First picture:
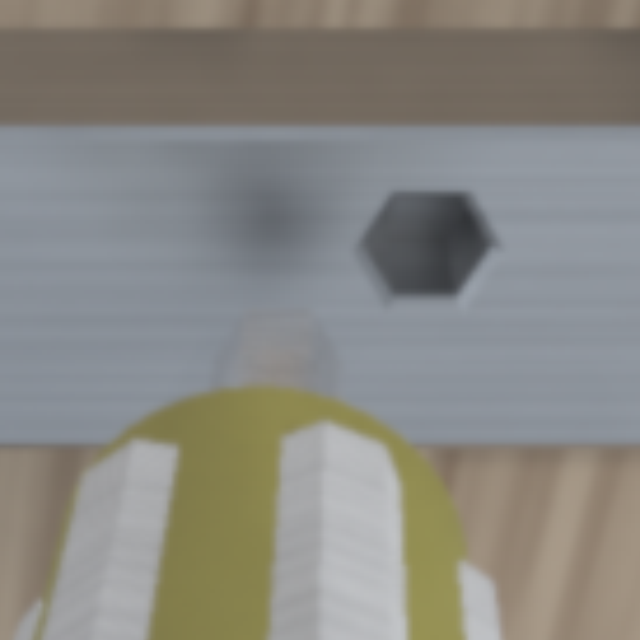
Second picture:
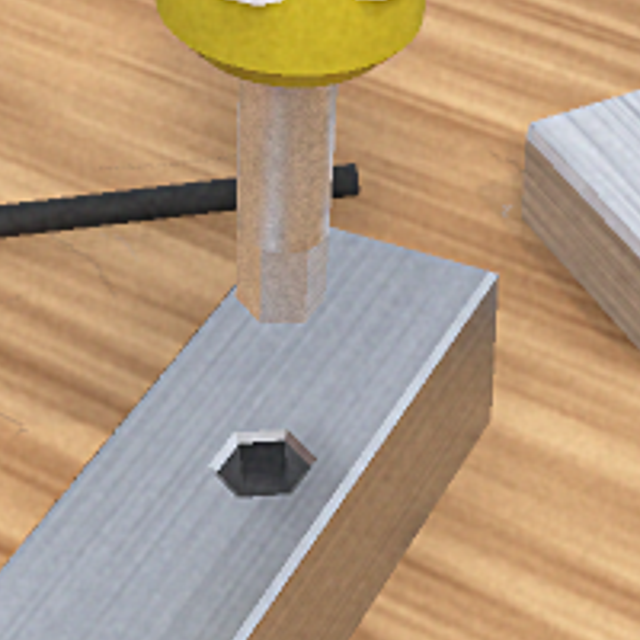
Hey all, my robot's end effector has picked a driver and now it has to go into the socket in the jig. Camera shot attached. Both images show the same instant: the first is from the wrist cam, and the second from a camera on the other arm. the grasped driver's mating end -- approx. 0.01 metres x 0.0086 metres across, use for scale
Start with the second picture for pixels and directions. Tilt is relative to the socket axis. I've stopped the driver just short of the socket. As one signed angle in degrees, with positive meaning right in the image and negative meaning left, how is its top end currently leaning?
5°
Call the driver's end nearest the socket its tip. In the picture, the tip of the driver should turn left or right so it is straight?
right
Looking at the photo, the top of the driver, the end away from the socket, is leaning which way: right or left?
right
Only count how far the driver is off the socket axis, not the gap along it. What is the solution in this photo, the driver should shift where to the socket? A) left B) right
A
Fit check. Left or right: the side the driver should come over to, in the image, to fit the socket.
Left
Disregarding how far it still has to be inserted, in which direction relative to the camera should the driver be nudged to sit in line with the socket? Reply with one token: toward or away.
toward
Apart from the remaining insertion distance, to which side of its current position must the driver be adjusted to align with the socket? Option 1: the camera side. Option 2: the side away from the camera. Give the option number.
1
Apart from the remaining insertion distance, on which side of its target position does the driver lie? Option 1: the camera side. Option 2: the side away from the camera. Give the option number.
2
